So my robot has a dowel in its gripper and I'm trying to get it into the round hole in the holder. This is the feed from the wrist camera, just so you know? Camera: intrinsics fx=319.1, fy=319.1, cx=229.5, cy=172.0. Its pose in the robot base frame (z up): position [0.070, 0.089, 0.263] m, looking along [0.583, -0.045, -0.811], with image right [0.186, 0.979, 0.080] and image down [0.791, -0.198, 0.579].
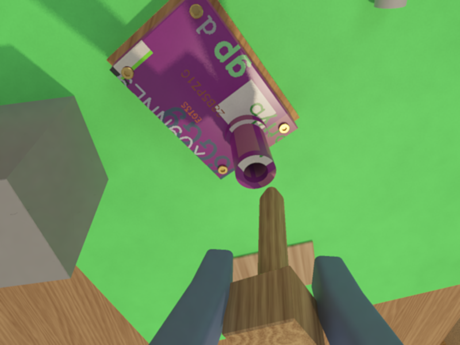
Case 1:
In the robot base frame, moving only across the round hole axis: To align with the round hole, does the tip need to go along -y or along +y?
-y
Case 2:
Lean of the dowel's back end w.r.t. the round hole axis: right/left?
Left
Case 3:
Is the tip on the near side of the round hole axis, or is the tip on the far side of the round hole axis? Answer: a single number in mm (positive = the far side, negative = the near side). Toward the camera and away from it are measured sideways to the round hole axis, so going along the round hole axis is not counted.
9
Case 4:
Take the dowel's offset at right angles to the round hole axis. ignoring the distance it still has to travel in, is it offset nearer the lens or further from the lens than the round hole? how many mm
further from the lens, 9 mm
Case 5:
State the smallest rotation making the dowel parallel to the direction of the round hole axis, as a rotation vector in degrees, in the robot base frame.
[-10, 1, 0]
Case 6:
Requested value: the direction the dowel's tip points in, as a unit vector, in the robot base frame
[0.02, 0.17, -0.99]
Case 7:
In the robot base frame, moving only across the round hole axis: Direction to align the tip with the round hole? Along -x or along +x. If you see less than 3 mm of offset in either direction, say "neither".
-x
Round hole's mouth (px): [255, 172]
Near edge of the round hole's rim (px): [253, 162]
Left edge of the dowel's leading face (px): [265, 192]
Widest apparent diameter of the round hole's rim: 25 px
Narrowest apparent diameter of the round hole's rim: 20 px
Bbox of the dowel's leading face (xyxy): [265, 186, 277, 195]
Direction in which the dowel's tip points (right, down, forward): [0.09, -0.59, 0.80]
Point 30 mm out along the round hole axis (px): [268, 224]
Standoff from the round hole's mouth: 3 mm
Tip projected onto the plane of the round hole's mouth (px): [270, 186]
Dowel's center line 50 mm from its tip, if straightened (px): [303, 298]
